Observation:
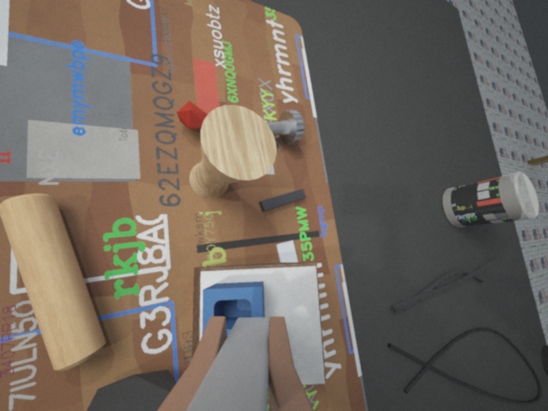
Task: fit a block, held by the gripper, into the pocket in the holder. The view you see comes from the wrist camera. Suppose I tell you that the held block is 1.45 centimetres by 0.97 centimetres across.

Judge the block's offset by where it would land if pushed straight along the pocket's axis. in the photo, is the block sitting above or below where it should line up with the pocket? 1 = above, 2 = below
2

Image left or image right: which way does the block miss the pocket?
Image right
